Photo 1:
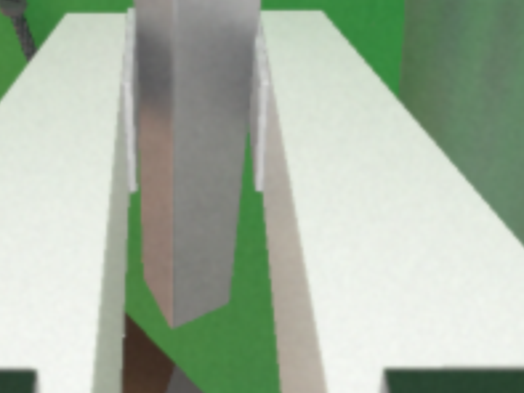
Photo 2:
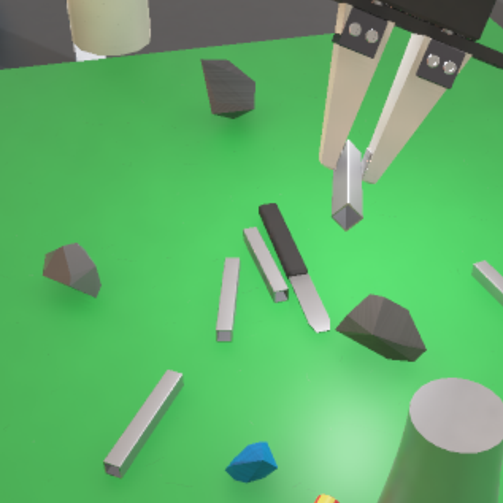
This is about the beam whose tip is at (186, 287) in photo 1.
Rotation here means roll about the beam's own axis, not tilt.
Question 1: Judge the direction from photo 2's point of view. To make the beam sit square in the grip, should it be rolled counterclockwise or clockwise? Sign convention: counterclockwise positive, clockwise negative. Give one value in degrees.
26
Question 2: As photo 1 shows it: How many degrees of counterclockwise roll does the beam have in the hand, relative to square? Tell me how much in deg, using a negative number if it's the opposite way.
26
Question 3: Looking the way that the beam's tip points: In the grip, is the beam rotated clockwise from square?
No
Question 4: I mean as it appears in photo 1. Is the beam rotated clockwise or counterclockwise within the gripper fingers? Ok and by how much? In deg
Counterclockwise, 26 degrees
